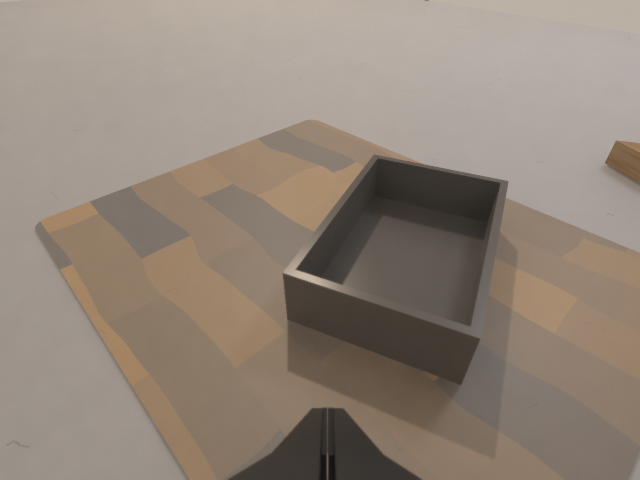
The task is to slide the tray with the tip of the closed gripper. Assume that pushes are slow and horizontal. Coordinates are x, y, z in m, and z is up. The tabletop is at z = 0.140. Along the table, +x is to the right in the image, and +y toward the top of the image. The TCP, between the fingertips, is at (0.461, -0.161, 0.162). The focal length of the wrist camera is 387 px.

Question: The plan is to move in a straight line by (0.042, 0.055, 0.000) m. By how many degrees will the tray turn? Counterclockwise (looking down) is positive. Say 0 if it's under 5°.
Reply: 9
